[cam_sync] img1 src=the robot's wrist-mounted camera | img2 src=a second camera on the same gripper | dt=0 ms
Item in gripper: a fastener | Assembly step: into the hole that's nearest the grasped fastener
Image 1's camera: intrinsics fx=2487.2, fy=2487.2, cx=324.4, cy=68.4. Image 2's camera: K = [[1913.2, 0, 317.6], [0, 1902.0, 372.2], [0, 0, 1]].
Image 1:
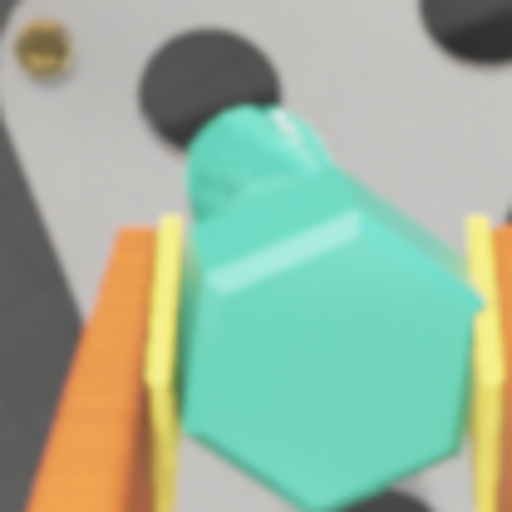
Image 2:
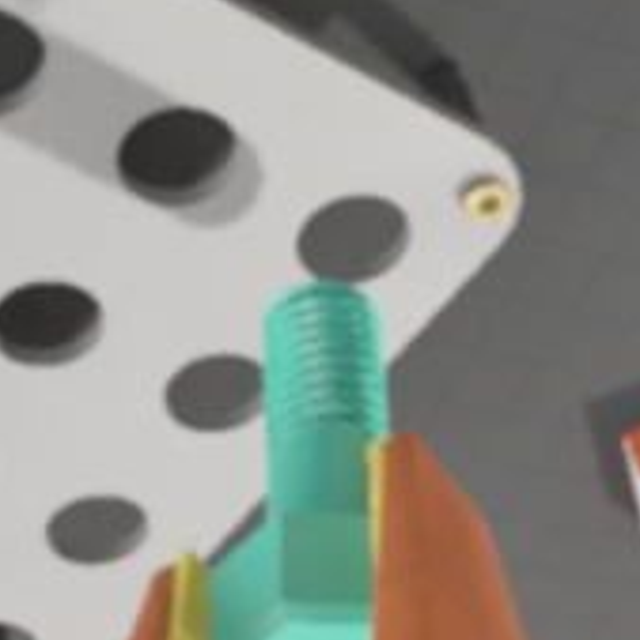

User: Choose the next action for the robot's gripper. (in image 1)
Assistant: Swing the fastener's tail end 10 degrees to the left, pivoting on its tip. Move the fastener 5 mm to the left and 2 mm nearer to the camera. Then slide it straight in.

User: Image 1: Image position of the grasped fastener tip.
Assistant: x=255, y=175

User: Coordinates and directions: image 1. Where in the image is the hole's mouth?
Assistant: x=209, y=98

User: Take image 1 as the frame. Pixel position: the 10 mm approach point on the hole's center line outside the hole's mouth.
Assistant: x=201, y=132

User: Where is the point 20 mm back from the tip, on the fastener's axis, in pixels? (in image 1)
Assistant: x=290, y=259

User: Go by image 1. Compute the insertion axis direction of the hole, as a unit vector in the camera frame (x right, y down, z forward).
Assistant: [0.02, -0.26, 0.96]

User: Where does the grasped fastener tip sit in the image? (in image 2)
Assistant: x=322, y=317

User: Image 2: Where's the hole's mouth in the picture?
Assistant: x=353, y=240

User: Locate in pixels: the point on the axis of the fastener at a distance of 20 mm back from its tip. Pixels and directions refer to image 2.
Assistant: x=328, y=475

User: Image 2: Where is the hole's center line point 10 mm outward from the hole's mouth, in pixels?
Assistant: x=372, y=303

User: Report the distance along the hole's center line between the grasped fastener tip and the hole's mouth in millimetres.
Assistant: 11 mm

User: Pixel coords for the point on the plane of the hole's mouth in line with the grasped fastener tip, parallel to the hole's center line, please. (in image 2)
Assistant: x=302, y=245

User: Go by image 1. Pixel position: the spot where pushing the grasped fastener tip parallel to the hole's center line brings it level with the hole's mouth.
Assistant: x=262, y=133

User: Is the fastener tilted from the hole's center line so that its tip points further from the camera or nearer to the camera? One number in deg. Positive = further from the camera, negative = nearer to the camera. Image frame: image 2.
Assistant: -4

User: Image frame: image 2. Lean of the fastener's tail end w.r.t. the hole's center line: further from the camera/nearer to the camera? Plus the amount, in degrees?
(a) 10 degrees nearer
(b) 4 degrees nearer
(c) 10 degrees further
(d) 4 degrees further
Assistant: d
